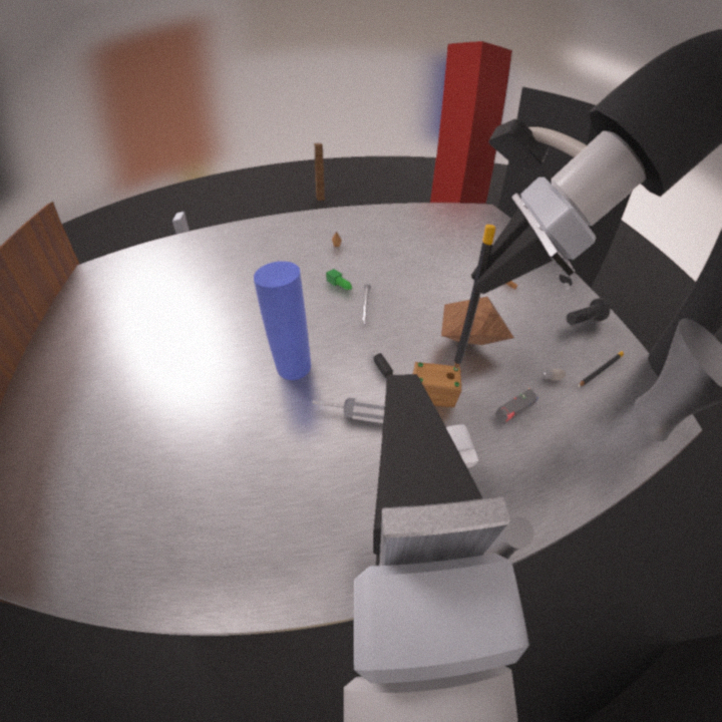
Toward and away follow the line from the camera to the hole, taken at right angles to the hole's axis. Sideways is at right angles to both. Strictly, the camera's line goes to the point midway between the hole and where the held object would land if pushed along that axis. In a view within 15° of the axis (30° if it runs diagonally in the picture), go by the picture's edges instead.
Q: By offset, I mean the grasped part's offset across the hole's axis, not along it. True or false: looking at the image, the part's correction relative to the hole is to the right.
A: False
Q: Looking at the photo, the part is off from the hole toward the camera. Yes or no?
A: Yes
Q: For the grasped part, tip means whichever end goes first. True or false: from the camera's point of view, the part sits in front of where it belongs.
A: True
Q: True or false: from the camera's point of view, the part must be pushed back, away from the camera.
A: True
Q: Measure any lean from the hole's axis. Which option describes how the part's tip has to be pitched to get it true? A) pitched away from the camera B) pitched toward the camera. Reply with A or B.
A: A
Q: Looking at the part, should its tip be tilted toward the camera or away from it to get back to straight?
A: away
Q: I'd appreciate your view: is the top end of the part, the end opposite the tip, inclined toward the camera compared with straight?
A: No
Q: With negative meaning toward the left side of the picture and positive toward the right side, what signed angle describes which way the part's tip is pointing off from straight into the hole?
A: +2.9°
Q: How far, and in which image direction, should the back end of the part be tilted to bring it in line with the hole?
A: 2.9° to the right
